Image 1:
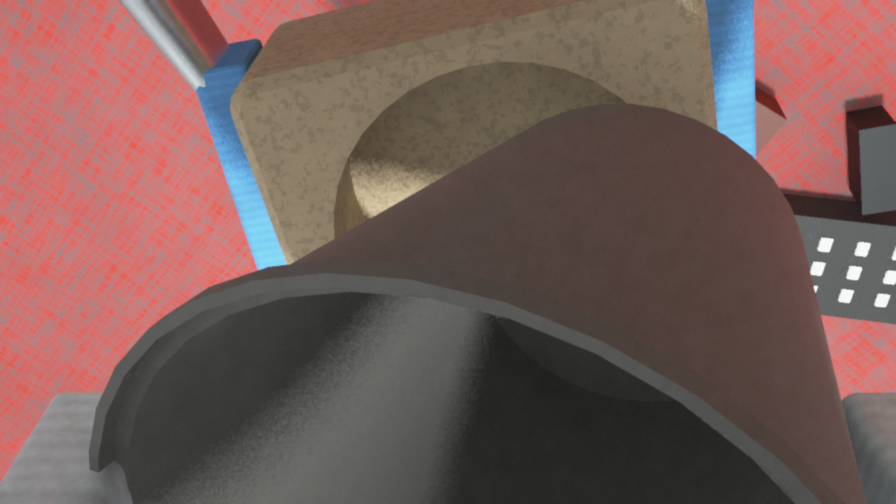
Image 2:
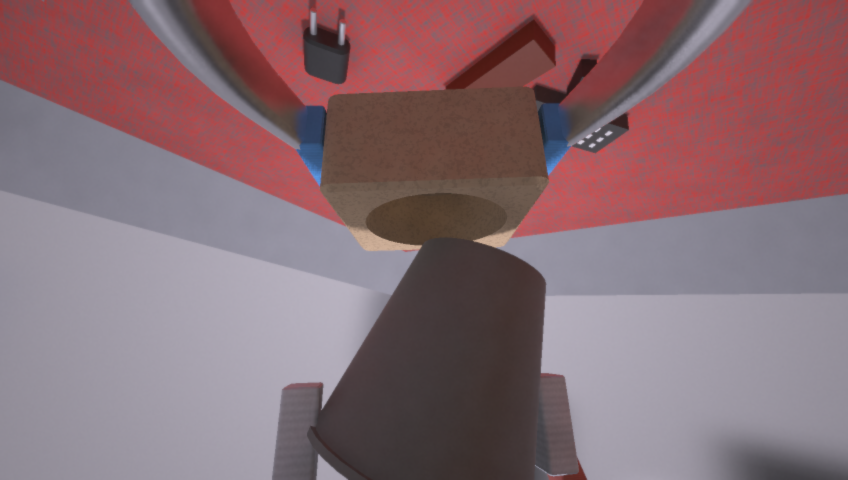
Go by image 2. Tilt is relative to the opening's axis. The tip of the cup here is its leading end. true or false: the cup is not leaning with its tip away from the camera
false

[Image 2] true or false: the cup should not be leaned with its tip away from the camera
true

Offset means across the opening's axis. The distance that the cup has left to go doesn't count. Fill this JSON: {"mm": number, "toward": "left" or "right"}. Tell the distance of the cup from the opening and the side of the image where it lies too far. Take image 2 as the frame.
{"mm": 16.0, "toward": "right"}

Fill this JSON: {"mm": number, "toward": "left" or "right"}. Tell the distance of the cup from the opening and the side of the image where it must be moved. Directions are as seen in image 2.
{"mm": 16.0, "toward": "left"}

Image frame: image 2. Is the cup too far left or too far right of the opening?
right

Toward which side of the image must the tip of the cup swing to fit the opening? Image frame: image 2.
Left

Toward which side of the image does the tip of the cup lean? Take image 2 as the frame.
Right
